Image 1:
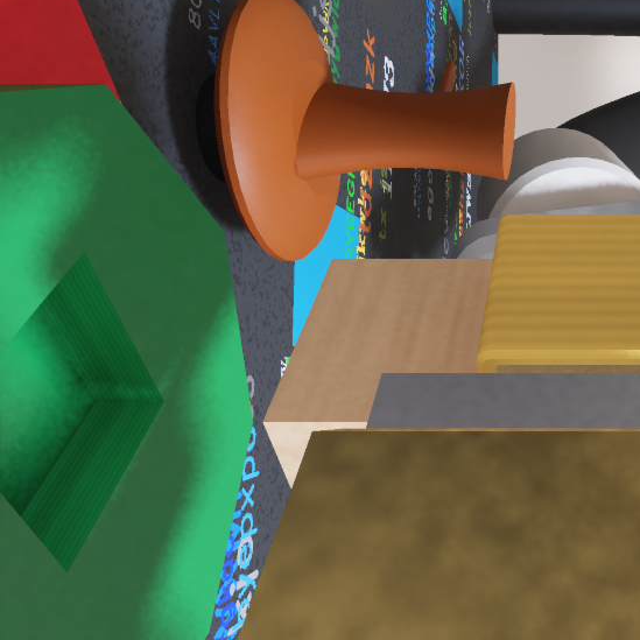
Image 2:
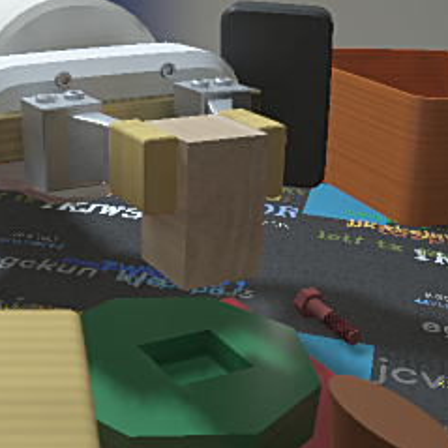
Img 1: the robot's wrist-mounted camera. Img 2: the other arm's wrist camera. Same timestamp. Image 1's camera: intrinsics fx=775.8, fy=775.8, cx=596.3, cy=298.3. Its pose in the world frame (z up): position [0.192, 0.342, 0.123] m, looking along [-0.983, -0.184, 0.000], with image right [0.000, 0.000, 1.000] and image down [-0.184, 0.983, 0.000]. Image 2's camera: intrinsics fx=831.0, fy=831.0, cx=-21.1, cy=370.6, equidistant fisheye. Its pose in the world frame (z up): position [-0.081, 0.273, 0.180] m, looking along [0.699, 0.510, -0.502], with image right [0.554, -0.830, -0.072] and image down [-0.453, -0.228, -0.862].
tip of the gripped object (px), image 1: [327, 409]
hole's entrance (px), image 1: [75, 409]
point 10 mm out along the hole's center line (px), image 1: [170, 409]
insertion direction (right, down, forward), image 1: [-1.00, 0.00, 0.00]
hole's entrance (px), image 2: [194, 355]
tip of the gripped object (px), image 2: [199, 266]
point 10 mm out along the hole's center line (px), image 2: [196, 323]
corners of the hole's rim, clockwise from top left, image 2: [137, 345], [209, 329], [253, 366], [178, 385]
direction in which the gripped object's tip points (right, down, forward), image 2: [0.07, 0.86, 0.50]
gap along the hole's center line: 27 mm
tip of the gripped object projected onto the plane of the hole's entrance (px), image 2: [194, 355]
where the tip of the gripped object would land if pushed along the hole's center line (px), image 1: [75, 409]
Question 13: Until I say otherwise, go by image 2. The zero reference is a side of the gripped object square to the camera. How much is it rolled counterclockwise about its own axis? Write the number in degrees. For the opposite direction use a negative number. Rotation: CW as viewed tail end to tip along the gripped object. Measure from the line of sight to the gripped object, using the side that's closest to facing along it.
32.1
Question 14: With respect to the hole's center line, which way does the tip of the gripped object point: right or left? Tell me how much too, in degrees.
0.0°
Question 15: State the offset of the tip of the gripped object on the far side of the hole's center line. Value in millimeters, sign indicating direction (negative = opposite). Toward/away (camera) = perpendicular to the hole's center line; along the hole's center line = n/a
0
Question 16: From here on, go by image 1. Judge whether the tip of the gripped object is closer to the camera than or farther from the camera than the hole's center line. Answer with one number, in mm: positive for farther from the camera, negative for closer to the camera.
0
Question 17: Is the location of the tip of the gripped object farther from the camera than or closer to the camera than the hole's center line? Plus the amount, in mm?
0 mm
